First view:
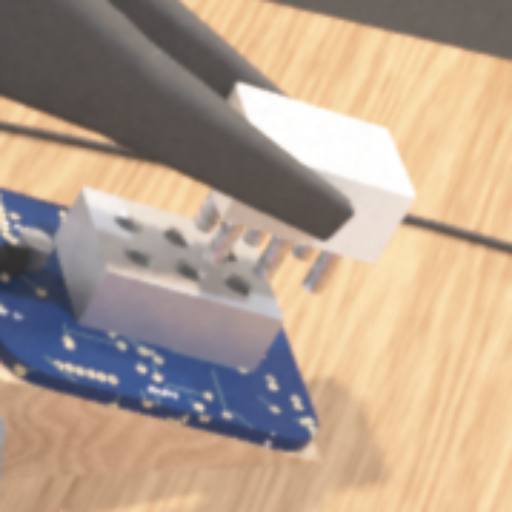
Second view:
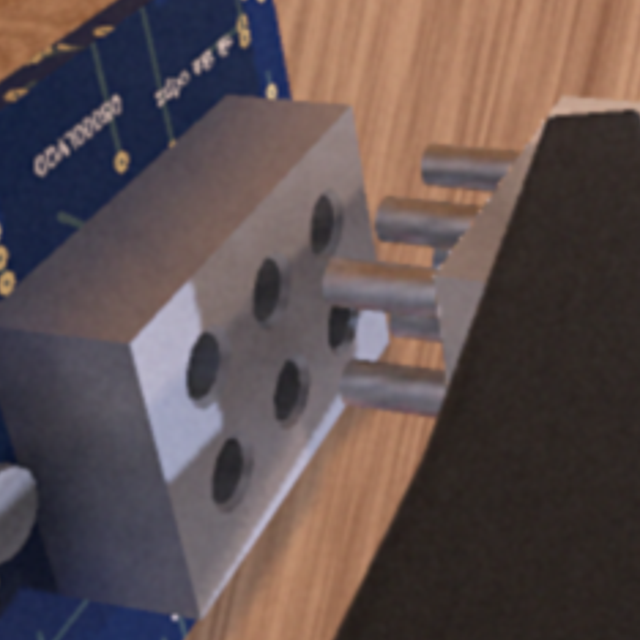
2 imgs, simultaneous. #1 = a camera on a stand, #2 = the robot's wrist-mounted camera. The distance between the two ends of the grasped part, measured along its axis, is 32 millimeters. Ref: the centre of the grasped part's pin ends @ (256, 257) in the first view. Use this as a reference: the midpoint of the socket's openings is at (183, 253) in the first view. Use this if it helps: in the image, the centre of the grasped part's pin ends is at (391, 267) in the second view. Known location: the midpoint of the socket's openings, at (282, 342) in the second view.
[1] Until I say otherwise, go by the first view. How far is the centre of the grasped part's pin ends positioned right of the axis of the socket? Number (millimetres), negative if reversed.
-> 14
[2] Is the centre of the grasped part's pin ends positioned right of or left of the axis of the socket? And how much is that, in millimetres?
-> 14 mm right
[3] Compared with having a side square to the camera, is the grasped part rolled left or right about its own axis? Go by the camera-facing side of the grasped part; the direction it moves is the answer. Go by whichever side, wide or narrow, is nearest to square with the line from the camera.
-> right
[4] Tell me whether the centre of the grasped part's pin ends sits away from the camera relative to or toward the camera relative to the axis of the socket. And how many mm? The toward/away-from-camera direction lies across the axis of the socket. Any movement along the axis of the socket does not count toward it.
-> 7 mm away
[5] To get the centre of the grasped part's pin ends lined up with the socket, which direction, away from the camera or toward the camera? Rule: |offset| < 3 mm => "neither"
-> toward
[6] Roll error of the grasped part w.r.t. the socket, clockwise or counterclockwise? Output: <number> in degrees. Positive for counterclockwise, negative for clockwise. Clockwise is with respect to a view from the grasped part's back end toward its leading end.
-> -1
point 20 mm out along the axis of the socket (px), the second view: (476, 365)
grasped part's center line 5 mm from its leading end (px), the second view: (435, 272)
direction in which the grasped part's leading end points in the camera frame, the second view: [-0.96, -0.08, 0.25]
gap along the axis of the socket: 5 mm
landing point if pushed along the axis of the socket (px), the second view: (350, 263)
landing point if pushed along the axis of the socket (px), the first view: (246, 274)
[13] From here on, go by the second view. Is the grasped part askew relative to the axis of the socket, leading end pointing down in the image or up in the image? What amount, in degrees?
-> 0°
